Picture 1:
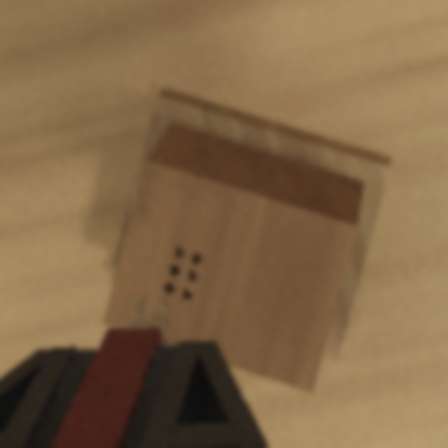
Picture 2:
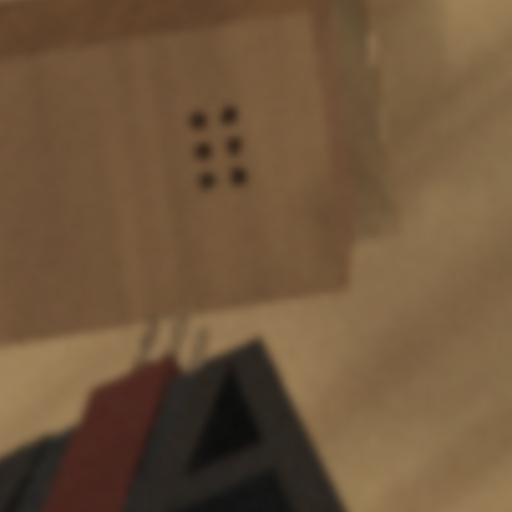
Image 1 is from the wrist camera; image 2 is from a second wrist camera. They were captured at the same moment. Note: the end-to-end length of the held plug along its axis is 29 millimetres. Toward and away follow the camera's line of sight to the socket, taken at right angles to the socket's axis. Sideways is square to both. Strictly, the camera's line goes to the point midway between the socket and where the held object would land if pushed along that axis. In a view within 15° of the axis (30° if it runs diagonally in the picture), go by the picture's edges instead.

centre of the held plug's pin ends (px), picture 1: (155, 320)
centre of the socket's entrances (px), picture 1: (182, 273)
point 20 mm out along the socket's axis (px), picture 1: (134, 378)
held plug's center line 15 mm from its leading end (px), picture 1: (117, 414)
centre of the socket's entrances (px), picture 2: (218, 149)
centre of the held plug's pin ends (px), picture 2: (188, 340)
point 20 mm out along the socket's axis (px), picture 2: (171, 306)
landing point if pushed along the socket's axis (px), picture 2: (224, 206)
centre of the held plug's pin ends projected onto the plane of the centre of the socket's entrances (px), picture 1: (192, 240)
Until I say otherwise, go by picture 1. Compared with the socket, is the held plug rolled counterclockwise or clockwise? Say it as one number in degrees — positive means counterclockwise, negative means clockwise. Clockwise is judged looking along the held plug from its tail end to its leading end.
18
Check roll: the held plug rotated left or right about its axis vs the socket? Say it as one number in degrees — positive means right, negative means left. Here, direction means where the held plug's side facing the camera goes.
-18
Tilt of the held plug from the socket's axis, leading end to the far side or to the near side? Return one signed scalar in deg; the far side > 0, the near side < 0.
2
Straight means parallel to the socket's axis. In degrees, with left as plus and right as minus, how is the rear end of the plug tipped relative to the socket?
-2°
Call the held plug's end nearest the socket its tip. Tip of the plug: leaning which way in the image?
Left
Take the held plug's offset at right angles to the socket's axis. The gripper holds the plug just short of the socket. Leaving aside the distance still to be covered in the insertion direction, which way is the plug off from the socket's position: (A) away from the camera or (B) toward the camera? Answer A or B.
B
